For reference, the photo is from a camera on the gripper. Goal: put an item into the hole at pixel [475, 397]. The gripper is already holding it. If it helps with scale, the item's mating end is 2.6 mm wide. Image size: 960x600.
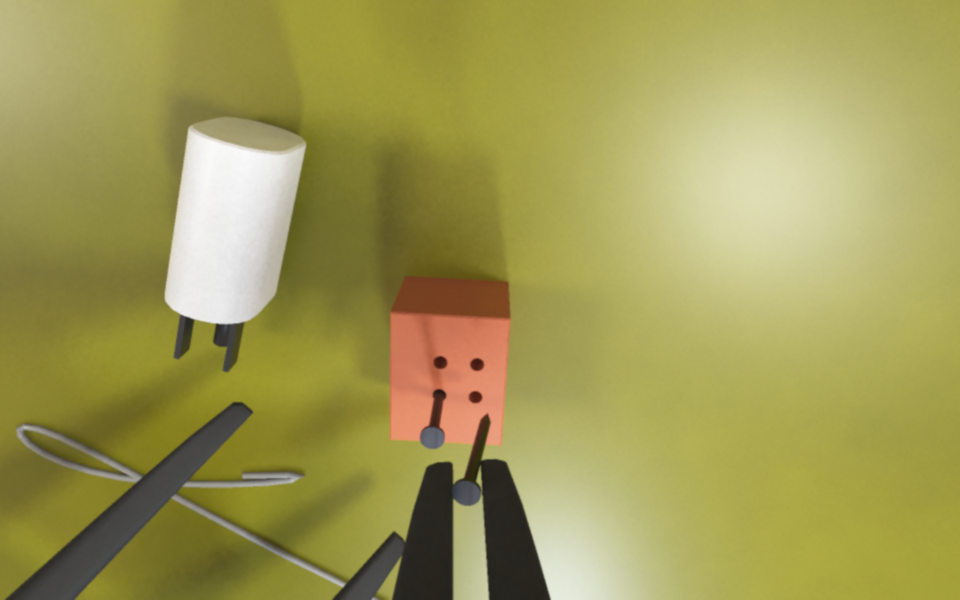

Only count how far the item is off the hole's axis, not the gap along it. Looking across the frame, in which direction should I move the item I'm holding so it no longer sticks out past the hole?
To the left.

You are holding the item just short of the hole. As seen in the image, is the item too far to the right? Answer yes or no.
Yes

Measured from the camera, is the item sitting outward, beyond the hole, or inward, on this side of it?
Inward

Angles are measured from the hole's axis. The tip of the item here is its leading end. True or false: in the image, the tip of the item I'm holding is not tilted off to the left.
True

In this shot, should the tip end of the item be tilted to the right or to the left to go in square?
It should be tilted to the left.

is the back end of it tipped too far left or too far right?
left
